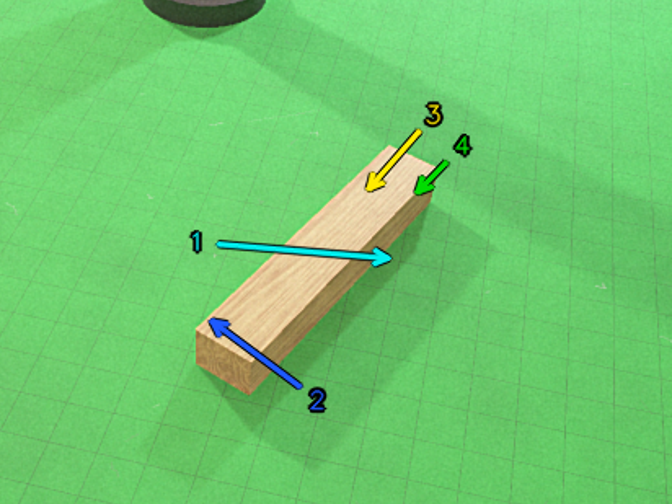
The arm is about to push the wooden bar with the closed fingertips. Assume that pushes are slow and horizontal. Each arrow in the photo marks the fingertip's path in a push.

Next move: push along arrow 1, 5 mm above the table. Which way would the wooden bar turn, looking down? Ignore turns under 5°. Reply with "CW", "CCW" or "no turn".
CW
